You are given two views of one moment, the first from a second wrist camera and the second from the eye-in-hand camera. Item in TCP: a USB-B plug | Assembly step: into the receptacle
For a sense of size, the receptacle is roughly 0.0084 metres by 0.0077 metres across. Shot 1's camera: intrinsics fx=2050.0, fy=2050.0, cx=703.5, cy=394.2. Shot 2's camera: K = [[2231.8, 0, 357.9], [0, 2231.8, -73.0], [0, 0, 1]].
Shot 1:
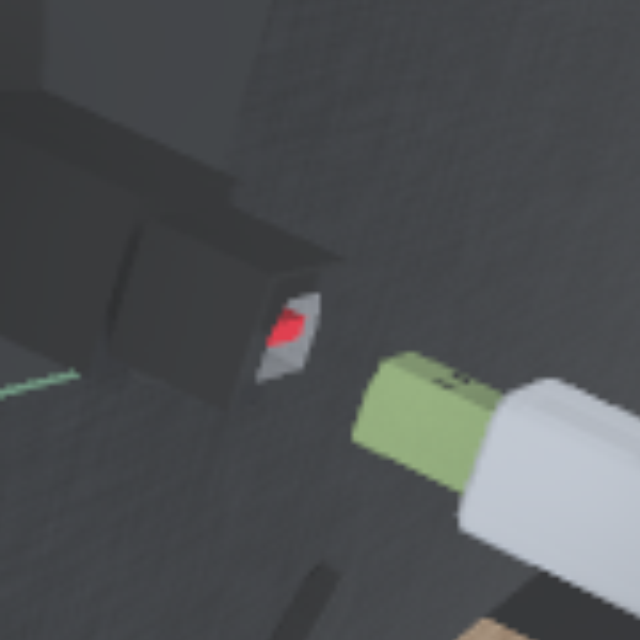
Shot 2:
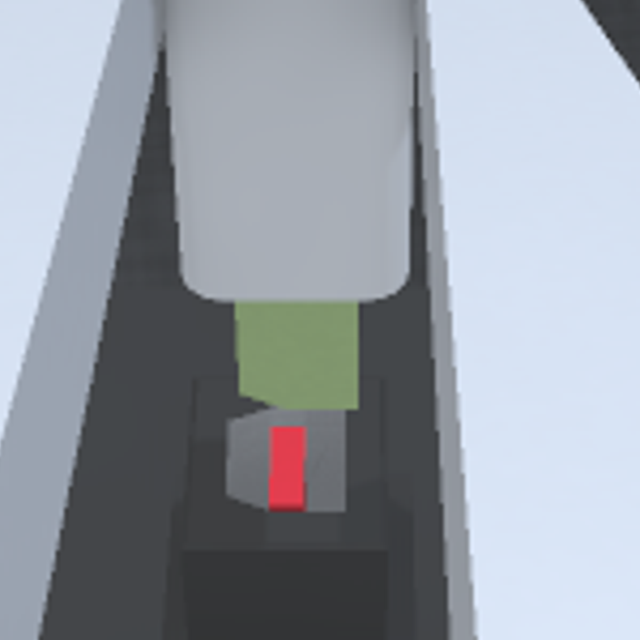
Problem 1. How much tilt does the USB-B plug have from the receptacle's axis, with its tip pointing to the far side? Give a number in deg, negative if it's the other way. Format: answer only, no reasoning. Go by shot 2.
0
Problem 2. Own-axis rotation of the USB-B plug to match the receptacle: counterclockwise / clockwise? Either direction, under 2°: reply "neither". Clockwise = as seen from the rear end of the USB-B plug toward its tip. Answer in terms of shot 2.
neither
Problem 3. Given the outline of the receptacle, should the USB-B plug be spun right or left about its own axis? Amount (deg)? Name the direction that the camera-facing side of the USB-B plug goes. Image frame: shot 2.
0°
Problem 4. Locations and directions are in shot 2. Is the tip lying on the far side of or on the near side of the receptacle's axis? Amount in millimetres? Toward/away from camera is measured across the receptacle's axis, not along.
near side, 0.2 mm
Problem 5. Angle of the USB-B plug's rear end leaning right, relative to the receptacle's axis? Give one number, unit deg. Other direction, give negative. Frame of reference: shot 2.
0
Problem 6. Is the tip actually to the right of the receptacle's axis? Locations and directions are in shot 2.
yes
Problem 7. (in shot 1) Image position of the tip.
(382, 392)
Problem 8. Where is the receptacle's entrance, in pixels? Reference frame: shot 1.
(292, 336)
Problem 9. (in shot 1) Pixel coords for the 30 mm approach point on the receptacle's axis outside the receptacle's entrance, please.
(589, 478)
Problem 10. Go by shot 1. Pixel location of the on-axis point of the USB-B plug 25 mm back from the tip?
(634, 513)
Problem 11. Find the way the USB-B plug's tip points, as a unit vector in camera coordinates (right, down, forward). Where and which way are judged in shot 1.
[-0.89, -0.41, 0.22]
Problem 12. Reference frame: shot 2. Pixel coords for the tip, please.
(300, 360)
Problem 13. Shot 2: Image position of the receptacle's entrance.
(286, 457)
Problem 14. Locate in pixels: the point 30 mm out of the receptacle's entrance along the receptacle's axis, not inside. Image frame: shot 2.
(276, 124)
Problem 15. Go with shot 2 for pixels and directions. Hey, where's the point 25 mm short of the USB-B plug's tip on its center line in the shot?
(292, 63)
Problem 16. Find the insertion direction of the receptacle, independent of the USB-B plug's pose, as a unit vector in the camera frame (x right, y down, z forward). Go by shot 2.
[0.00, 0.78, 0.63]
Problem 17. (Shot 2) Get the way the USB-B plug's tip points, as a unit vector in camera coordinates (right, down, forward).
[0.00, 0.78, 0.63]
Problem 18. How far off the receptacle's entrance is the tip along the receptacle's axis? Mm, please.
9.8 mm
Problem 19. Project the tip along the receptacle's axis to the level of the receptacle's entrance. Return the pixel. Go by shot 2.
(302, 459)
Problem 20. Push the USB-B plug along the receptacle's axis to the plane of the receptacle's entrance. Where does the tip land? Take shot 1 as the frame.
(287, 347)
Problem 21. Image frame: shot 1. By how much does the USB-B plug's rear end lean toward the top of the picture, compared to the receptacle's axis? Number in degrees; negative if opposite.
0
